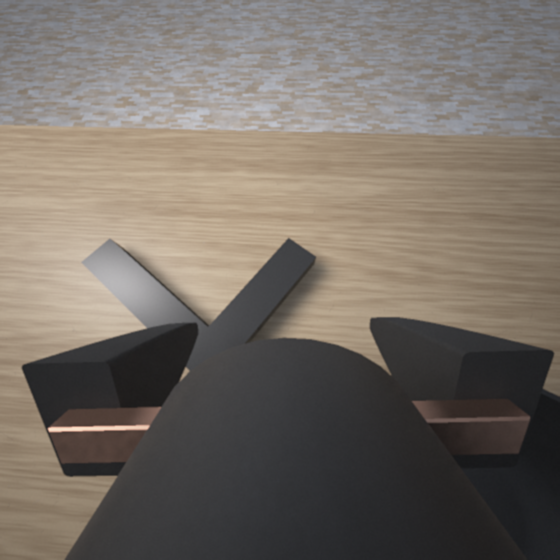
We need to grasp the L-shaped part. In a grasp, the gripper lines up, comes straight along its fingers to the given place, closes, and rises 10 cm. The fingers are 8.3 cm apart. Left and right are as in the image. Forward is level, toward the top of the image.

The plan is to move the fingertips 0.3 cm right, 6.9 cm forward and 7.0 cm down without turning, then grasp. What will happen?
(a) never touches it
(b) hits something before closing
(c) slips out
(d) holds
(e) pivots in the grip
e

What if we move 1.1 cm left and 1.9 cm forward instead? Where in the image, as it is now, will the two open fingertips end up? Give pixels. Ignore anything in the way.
(181, 289) and (342, 285)

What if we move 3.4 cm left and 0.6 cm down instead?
(135, 329) and (297, 325)
